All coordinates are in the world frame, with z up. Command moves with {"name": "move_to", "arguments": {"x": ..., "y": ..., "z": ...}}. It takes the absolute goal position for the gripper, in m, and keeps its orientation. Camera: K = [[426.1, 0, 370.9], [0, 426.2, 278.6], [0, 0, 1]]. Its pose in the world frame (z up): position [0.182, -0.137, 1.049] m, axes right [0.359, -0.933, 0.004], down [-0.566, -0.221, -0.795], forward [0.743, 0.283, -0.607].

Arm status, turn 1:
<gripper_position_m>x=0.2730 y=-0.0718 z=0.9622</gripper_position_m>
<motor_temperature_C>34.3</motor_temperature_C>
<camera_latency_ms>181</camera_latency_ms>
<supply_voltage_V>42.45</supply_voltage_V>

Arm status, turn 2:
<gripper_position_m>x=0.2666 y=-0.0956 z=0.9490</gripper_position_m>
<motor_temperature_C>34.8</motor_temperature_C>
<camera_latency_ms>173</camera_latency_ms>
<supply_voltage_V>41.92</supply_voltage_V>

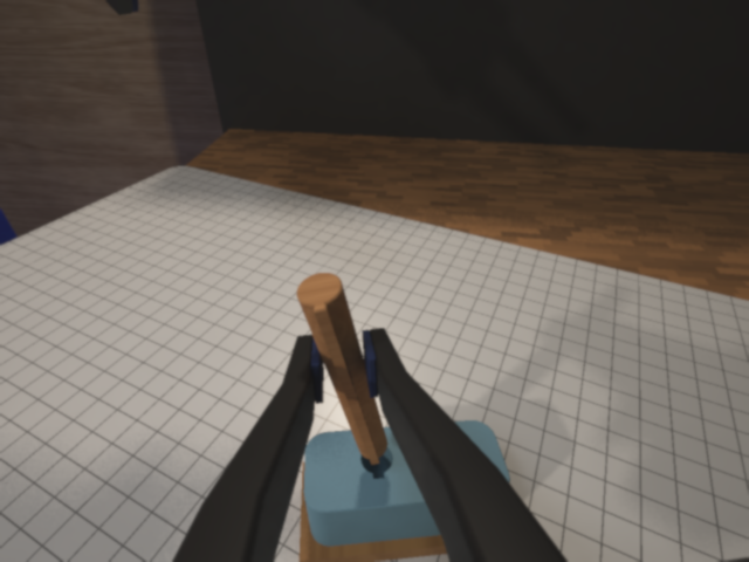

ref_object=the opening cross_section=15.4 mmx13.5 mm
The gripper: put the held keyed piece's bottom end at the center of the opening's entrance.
{"name": "move_to", "arguments": {"x": 0.2681, "y": -0.0968, "z": 0.9374}}

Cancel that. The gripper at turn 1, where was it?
x=0.2730 y=-0.0718 z=0.9622

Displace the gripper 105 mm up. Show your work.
Now at x=0.2666 y=-0.0956 z=0.9490
Move by x=0.0000 y=0.0000 z=0.1050
x: 0.2666 + 0.0000 = 0.2666
y: -0.0956 + 0.0000 = -0.0956
z: 0.9490 + 0.1050 = 1.0540
So: {"name": "move_to", "arguments": {"x": 0.2666, "y": -0.0956, "z": 1.0540}}
